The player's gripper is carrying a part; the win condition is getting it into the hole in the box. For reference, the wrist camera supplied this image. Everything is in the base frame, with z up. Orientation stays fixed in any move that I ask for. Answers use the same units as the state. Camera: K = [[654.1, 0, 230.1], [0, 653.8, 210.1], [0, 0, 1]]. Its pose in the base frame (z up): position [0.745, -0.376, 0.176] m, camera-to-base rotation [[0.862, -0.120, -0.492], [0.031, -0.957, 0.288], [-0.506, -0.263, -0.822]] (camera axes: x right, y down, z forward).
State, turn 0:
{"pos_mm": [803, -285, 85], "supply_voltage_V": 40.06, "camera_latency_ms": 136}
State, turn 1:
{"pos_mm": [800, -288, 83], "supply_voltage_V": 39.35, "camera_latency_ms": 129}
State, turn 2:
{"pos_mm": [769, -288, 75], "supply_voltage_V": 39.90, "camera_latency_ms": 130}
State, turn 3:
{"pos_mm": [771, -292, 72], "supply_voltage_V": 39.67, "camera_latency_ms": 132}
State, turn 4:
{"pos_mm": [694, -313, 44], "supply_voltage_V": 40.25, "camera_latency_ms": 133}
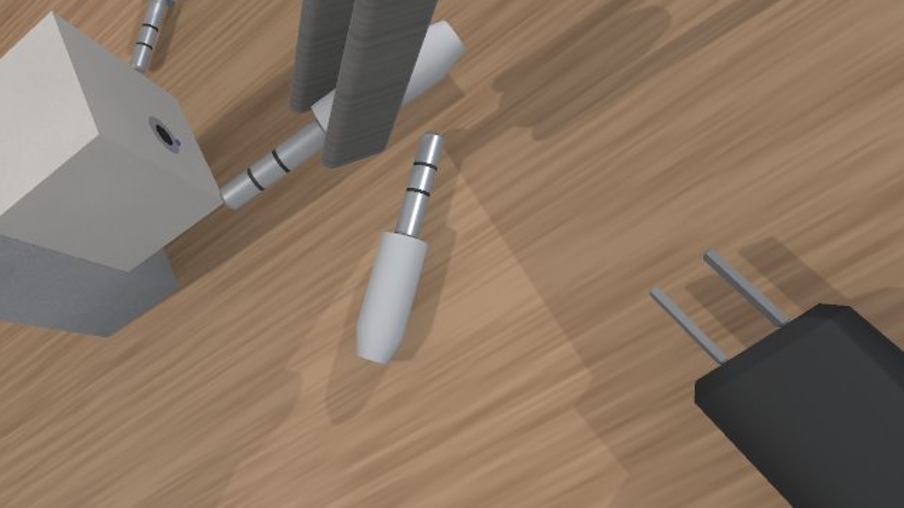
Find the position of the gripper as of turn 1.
[800, -288, 83]
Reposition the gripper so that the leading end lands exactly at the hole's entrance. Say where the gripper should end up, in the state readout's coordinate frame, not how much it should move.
[674, -292, 44]
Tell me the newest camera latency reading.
133 ms
